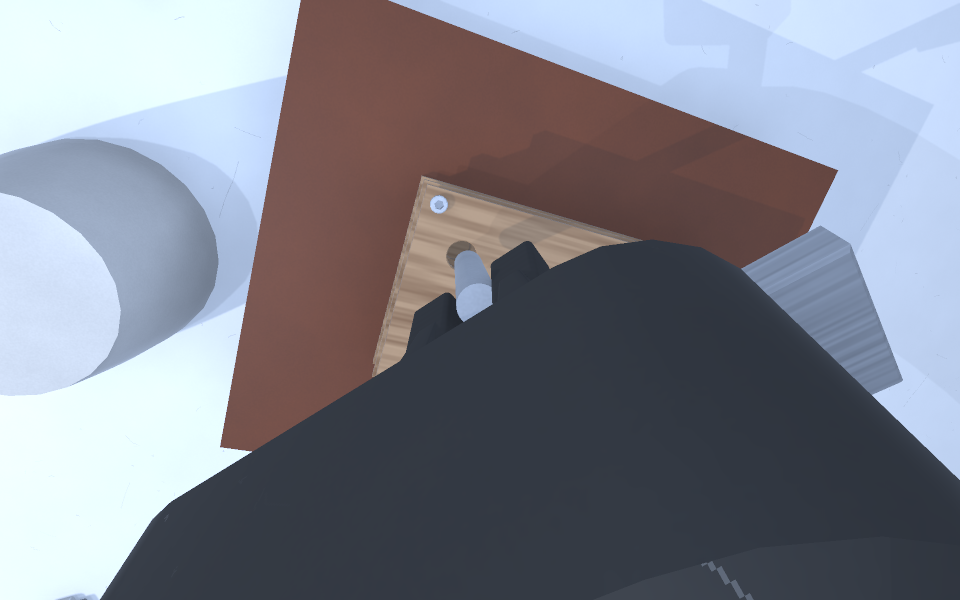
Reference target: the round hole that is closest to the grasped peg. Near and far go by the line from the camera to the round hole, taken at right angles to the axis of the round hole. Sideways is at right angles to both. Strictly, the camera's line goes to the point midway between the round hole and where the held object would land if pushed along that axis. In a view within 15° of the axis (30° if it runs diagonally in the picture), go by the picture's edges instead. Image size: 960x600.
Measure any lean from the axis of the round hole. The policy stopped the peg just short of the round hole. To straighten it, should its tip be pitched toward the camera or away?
Its tip should be pitched toward the camera.

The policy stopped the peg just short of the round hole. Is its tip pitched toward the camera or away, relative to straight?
Its tip is pitched away from the camera.

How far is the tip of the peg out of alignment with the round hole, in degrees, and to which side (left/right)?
2 degrees, right

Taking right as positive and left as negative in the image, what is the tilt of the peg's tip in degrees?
2°

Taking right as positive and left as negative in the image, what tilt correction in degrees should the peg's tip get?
-2°
